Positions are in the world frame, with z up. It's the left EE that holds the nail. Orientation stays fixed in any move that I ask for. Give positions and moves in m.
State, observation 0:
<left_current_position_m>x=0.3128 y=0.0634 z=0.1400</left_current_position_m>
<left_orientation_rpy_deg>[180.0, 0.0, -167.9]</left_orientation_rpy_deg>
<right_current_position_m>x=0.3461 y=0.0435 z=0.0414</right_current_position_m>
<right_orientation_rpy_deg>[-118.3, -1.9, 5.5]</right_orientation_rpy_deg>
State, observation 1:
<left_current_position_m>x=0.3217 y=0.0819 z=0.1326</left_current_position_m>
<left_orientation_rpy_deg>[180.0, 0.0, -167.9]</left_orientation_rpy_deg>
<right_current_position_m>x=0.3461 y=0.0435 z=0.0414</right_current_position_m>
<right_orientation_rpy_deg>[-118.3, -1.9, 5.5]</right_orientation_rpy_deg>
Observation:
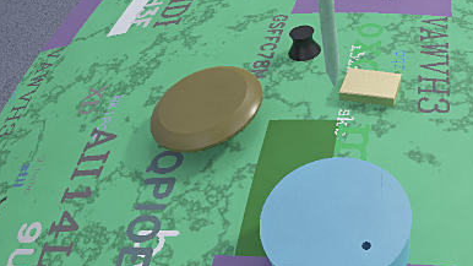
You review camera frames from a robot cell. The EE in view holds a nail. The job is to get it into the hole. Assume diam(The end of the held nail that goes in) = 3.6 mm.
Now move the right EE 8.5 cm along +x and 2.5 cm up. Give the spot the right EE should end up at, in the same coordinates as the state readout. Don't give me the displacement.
x=0.4311 y=0.0435 z=0.0664

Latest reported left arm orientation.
[180.0, 0.0, -167.9]

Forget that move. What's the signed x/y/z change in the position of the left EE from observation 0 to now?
x=0.0089 y=0.0185 z=-0.0074

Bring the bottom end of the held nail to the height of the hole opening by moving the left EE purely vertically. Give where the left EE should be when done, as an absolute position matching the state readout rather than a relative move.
x=0.3217 y=0.0819 z=0.0477
